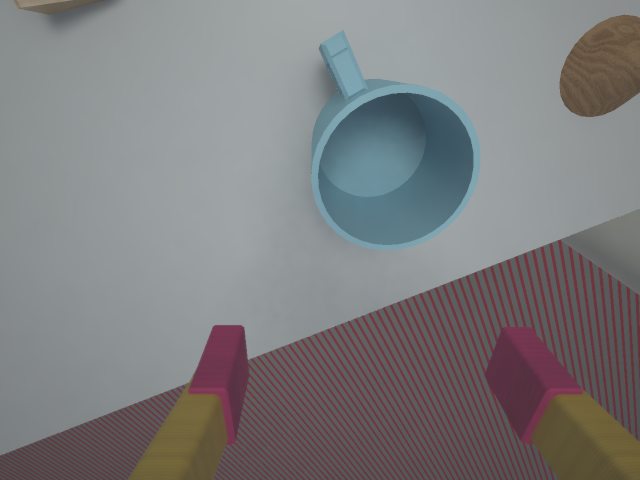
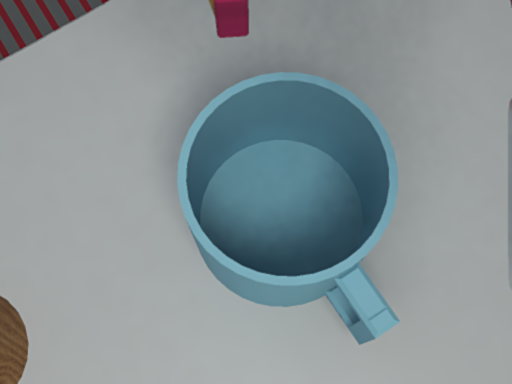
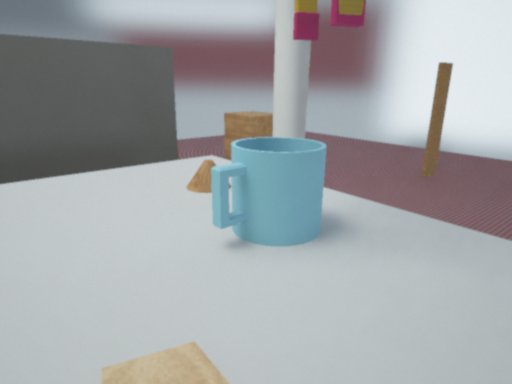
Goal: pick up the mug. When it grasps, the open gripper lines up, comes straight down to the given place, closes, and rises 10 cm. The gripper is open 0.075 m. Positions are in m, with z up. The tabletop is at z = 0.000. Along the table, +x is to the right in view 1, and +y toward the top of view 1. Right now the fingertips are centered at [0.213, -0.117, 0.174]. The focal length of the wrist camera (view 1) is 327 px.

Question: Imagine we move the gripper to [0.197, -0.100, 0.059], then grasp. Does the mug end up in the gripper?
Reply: Yes.

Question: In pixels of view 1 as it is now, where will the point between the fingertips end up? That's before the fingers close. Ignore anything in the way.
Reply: [315, 182]

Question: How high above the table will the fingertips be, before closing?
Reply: 0.059 m
